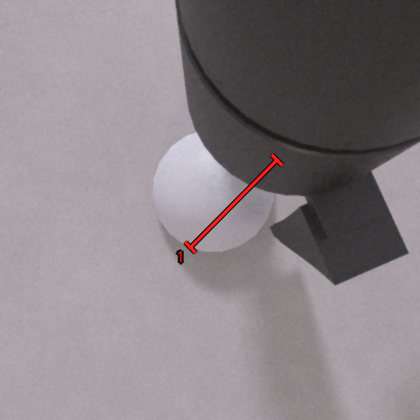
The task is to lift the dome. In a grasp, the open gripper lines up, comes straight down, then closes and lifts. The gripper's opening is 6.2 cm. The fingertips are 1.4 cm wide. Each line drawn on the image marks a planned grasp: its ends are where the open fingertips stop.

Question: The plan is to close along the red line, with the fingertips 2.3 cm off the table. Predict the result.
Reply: It slips out of the fingers as they lift.
